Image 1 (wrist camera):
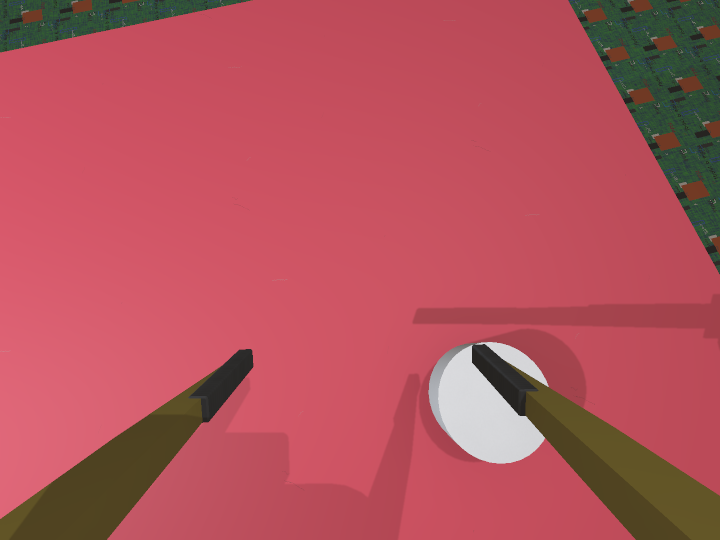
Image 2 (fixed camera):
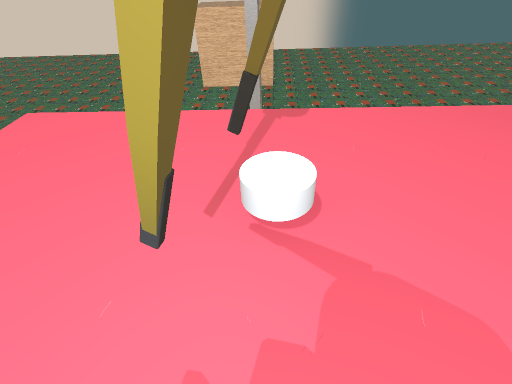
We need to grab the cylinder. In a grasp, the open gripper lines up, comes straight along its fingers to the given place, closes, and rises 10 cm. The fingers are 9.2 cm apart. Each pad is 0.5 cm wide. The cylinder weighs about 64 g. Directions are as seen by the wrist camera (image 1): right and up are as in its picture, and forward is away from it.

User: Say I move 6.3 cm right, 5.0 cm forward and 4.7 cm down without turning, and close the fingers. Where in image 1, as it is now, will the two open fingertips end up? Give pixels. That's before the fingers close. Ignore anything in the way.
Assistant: (390, 416) and (550, 412)

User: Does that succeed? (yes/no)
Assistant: yes

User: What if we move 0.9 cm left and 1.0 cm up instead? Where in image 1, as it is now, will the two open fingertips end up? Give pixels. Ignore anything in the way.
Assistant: (232, 334) and (450, 330)

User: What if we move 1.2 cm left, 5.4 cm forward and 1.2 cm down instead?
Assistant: (264, 353) and (419, 349)

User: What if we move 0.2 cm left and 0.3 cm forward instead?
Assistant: (251, 356) and (464, 351)
